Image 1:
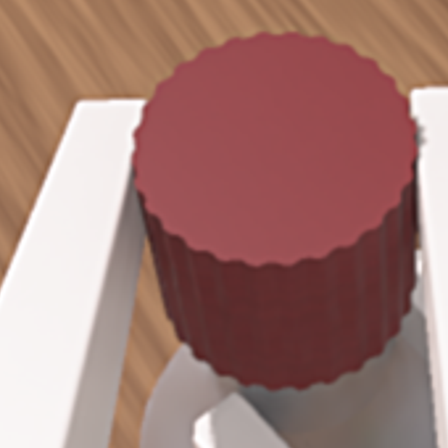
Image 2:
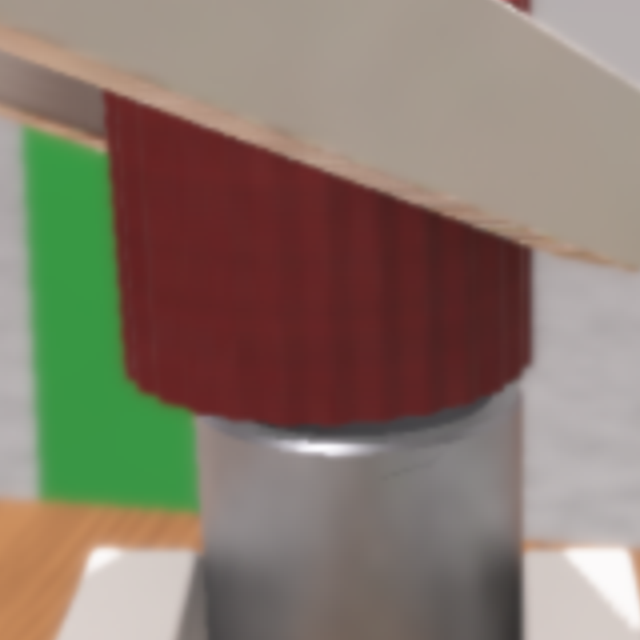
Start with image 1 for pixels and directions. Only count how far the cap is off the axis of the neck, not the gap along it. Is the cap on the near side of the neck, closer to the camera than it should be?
Yes
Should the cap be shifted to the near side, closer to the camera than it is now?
No
